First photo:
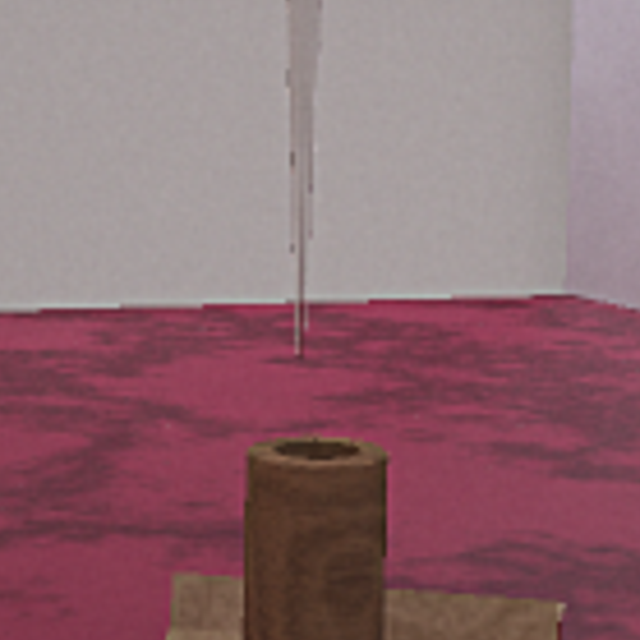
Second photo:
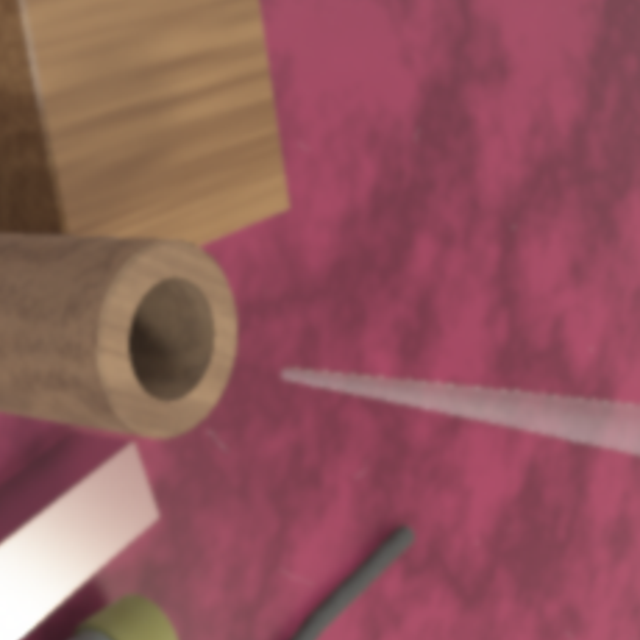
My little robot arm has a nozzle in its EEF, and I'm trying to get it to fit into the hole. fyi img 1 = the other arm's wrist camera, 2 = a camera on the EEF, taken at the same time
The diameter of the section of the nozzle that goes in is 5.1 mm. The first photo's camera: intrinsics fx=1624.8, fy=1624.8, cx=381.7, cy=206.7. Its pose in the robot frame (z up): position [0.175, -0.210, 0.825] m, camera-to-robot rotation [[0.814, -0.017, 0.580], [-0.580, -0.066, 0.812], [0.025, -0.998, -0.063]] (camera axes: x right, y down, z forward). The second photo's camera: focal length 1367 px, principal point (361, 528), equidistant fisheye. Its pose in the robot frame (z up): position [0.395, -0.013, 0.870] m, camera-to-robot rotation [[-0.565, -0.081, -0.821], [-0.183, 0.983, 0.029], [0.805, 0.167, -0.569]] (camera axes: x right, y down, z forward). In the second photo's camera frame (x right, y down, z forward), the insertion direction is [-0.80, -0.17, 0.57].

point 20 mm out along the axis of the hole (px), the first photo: (320, 307)
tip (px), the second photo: (285, 373)
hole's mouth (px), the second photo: (173, 339)
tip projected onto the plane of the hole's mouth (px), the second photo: (183, 360)
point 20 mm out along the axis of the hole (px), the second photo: (334, 357)
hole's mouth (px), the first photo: (317, 450)
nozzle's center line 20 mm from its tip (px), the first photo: (301, 211)
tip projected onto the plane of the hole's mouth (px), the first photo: (297, 449)
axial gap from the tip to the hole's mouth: 13 mm

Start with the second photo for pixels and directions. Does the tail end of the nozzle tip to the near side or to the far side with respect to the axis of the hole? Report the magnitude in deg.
0°

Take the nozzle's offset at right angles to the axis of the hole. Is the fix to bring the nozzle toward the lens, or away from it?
Toward the lens, 2 mm.
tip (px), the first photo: (299, 355)
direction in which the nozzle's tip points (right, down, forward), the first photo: [-0.01, 1.00, 0.05]

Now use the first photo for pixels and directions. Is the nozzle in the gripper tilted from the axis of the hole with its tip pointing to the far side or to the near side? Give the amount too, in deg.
1° to the near side
